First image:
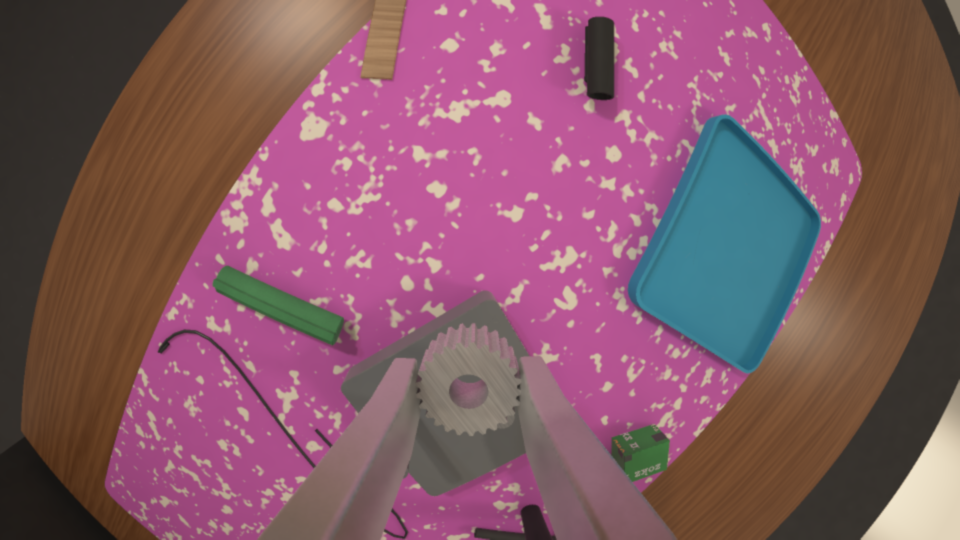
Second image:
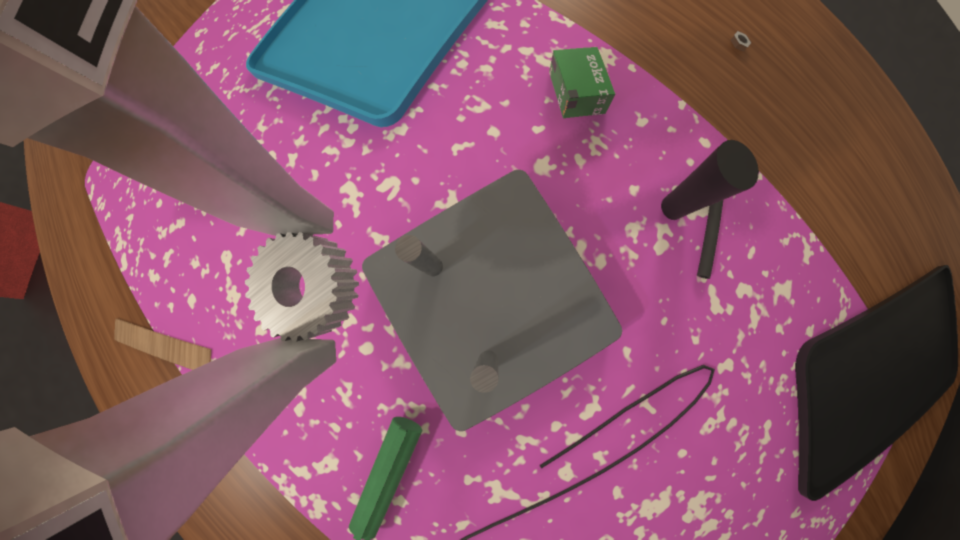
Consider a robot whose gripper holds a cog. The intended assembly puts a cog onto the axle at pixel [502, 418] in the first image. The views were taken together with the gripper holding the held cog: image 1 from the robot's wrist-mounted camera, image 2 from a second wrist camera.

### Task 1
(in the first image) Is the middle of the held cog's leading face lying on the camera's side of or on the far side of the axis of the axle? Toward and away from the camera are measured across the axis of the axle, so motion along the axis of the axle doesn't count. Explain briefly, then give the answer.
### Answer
The first image: leading end at (469, 367), axle at (502, 418)
The second image: leading end at (314, 285), axle at (408, 248)
Let g be the gap along the axis, d the offset away from the first image's camera, and s the offset to the right in the first image
s ≈ -7.1 mm
In the first image it looks -19.1 mm out along the axis: 0.55 g + 0.84 d + 0.04 s = -19.1
In the second image it looks 17.5 mm out along the axis: 0.28 g - 0.63 d + 0.72 s = 17.5
Solving: g = 12.3 mm, d = -30.4 mm
Answer: camera's side
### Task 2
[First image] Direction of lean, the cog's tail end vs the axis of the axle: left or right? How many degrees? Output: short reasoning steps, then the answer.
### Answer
Leading end at (469, 367)
10 mm back along its center line: (469, 381)
If it were straight, that would be at (472, 381)
The difference has a component of 2.9 px left
At about 3.28 px/mm, that's 2.9 / 3.28 = 0.9 mm
Its tail end leans asin(0.9 / 10) = 5° that way, so its leading end points right
Answer: 5 degrees left
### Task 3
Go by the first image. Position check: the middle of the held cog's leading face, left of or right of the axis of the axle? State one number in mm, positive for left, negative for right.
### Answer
7.1
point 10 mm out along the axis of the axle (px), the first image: (506, 432)
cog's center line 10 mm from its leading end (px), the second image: (299, 286)
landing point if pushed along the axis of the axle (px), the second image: (329, 288)
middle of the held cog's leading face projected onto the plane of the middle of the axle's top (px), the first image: (467, 354)
